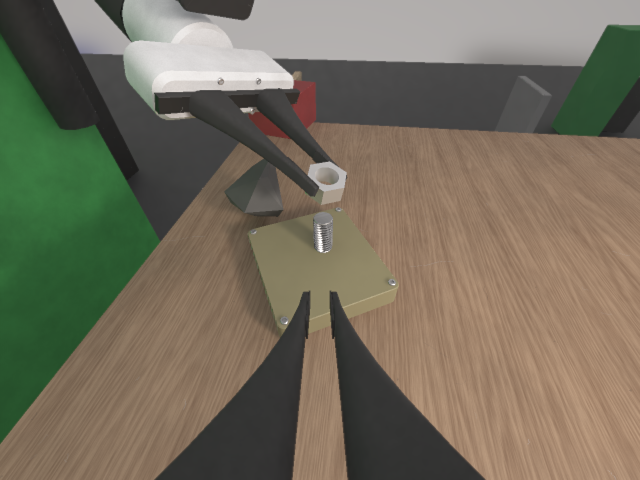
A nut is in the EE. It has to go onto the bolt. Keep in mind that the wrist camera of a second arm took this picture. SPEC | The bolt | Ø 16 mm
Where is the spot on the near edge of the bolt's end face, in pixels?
(323, 223)
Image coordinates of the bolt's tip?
(323, 217)
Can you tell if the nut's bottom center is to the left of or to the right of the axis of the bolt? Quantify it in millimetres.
0.7 mm right
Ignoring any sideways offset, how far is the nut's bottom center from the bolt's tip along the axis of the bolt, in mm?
26.2 mm
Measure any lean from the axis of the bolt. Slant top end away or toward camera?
away
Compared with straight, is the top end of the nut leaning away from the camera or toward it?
Toward
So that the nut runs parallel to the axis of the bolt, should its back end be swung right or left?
left
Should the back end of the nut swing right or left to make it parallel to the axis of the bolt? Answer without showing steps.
left
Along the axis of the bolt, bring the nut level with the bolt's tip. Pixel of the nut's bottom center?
(324, 218)
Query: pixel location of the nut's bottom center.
(324, 189)
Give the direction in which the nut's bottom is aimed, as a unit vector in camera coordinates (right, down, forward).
[-0.13, 0.54, 0.83]
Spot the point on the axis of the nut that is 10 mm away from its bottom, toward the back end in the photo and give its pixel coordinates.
(326, 179)
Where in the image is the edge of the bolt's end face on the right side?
(332, 217)
